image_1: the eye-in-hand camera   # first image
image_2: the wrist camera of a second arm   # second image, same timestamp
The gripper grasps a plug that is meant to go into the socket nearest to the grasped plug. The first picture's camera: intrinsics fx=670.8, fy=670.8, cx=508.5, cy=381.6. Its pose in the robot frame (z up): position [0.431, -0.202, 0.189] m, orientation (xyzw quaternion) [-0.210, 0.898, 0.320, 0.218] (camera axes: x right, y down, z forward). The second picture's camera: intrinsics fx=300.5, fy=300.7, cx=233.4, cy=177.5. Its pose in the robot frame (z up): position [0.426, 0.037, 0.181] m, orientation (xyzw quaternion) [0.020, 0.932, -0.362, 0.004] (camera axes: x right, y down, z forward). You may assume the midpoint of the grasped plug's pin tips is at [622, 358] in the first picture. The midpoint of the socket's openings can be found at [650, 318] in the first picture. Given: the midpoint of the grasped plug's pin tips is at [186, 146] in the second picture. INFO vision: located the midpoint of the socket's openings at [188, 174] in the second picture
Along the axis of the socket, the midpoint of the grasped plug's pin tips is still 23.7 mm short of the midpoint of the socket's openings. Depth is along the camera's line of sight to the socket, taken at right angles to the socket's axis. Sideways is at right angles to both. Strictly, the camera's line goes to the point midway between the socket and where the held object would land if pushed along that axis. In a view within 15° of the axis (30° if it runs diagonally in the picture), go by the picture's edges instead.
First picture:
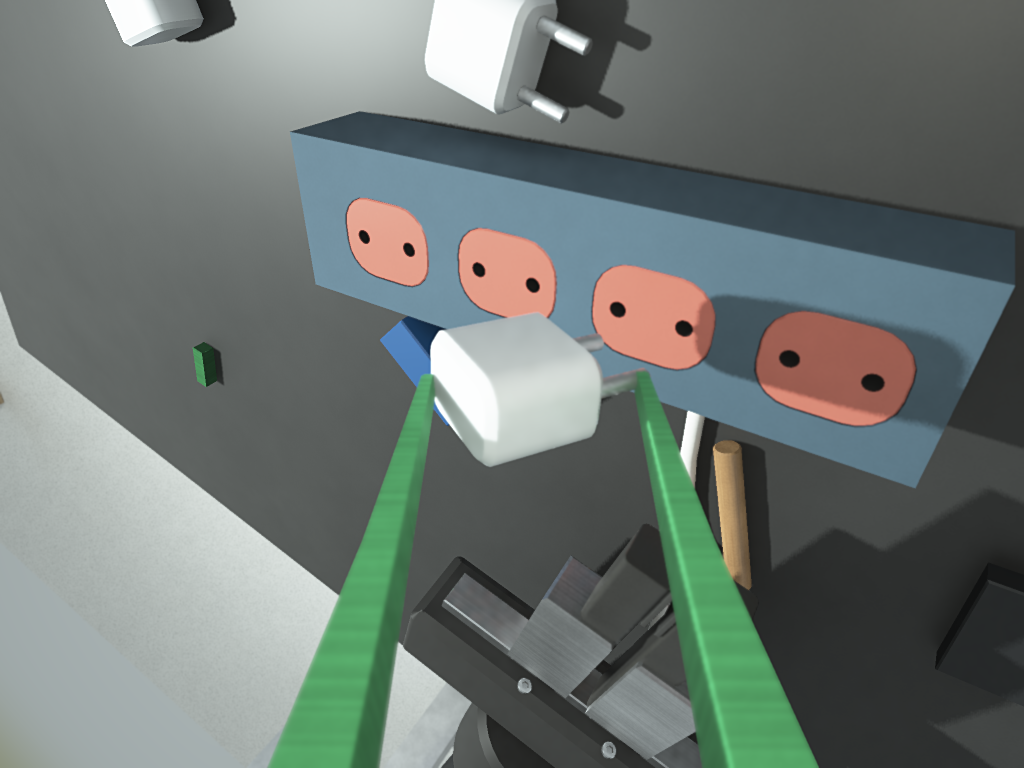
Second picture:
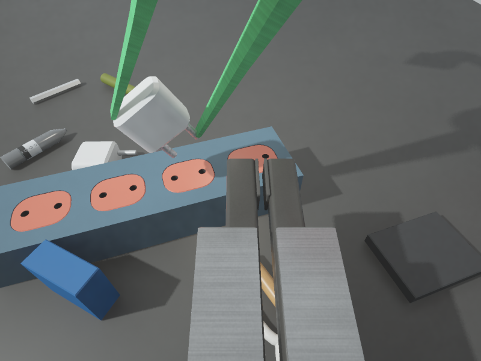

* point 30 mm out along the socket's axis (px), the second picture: [181, 140]
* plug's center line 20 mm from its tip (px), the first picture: [551, 375]
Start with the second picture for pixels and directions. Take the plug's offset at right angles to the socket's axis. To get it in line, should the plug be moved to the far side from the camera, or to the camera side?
To the camera side, 1.2 mm.
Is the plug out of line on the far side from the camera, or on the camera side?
On the far side from the camera, 1.2 mm.
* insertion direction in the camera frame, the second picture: [0.02, 0.67, 0.74]
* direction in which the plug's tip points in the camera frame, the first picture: [0.89, -0.21, 0.41]
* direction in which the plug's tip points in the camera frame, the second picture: [0.52, 0.49, 0.70]
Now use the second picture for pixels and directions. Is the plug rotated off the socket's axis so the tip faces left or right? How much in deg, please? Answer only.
31 degrees right
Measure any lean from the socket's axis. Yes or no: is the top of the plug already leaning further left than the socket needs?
yes
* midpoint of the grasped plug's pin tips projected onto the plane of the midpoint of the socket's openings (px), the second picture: [191, 172]
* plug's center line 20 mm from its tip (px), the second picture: [164, 126]
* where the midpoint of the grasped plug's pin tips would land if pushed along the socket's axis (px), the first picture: [658, 317]
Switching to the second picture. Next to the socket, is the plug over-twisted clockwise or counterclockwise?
counterclockwise
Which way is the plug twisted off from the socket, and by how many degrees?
Counterclockwise, 2°
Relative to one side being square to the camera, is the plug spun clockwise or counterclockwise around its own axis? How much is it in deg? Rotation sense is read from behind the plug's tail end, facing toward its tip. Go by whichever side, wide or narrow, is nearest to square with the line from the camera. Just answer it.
18 degrees clockwise
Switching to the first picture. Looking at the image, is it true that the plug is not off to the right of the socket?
No
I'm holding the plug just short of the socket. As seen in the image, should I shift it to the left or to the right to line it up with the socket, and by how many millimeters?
To the left, 1.4 mm
